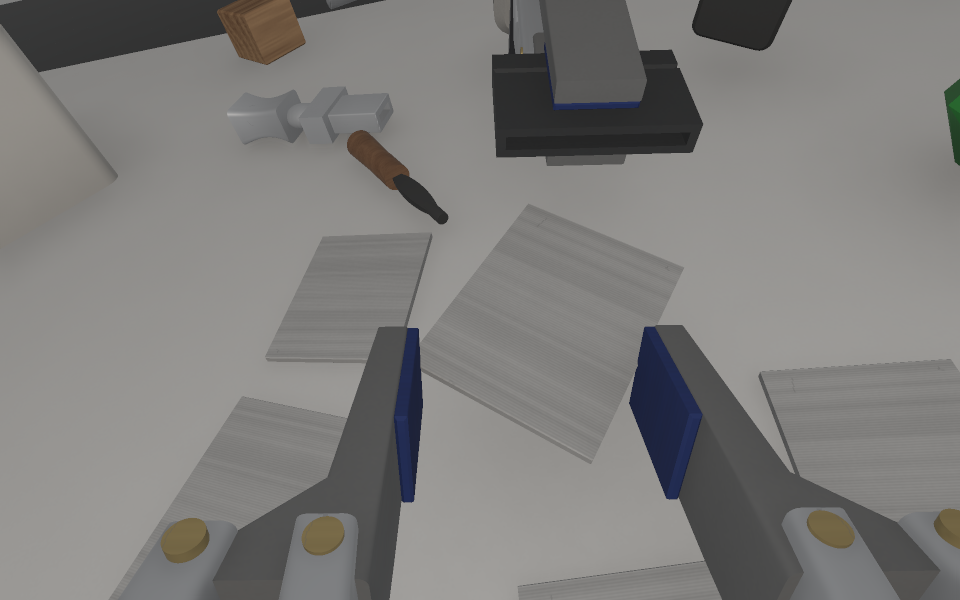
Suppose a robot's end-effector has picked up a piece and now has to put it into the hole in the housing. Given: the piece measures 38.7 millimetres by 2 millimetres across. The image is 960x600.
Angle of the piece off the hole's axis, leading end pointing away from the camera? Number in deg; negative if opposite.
+13
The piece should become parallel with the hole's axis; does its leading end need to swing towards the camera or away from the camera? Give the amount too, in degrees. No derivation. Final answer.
towards, 13°
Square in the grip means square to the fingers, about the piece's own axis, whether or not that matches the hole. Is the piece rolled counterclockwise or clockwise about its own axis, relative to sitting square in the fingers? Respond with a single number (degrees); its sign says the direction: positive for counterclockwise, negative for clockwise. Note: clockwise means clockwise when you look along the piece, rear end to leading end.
0
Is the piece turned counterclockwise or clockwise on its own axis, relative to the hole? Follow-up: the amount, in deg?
clockwise, 2°
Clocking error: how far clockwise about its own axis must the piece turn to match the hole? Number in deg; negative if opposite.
-2
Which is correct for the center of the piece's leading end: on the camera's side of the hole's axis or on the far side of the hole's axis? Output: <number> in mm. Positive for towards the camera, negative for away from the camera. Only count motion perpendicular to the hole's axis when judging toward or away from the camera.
-17
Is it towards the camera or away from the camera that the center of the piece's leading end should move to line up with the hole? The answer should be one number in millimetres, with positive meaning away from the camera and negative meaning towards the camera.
-17
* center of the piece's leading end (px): (602, 236)
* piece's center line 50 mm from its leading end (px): (497, 404)
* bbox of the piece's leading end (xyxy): [528, 202, 684, 272]
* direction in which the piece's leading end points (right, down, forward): [0.51, -0.68, 0.52]
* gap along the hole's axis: 12 mm
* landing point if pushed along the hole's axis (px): (594, 199)
